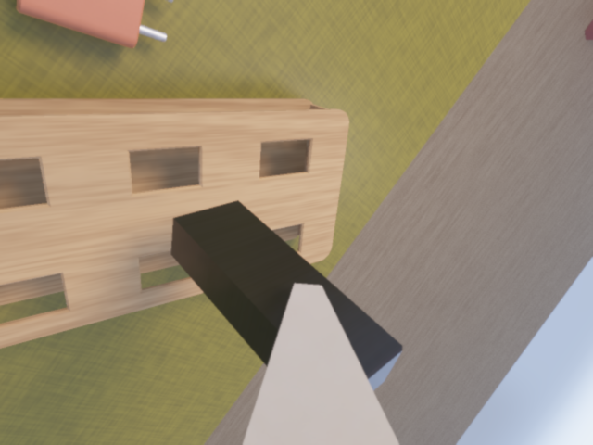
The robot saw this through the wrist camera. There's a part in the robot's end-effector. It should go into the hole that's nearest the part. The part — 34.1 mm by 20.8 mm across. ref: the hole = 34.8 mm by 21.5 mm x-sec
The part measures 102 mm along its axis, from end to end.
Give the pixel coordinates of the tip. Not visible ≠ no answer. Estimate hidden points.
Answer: (204, 225)
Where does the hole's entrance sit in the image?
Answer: (167, 170)
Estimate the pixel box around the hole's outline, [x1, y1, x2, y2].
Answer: [129, 147, 200, 194]
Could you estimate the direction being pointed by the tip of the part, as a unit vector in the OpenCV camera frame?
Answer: [-0.67, -0.55, 0.50]
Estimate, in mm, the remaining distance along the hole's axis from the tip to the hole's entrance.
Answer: 34.5 mm
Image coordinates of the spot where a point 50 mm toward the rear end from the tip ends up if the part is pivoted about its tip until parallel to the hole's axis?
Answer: (254, 278)
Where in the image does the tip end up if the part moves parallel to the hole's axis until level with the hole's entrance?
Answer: (179, 199)
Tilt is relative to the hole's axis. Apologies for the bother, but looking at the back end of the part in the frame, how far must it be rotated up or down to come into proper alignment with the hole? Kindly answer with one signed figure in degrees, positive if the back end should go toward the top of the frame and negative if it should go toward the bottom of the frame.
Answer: +13.6°
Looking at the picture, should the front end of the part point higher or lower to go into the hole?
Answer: lower
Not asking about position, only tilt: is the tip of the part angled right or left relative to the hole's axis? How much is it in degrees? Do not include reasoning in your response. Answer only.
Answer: left, 9.1°
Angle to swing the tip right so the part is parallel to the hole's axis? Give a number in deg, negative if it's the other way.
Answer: 9.1
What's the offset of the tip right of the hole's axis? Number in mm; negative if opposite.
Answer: 3.6
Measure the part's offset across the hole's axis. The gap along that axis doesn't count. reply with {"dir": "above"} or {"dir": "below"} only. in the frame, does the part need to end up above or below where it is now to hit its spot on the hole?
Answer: {"dir": "above"}
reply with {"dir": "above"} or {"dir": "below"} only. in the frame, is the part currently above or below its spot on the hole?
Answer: {"dir": "below"}
